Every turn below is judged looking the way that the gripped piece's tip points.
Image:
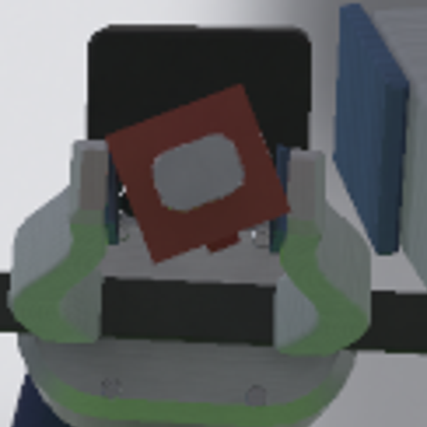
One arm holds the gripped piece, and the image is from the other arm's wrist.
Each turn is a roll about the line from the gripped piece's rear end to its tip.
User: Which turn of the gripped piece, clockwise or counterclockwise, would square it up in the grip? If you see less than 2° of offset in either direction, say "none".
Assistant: Counterclockwise

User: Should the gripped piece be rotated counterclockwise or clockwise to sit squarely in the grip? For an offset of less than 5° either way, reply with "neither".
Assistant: Counterclockwise
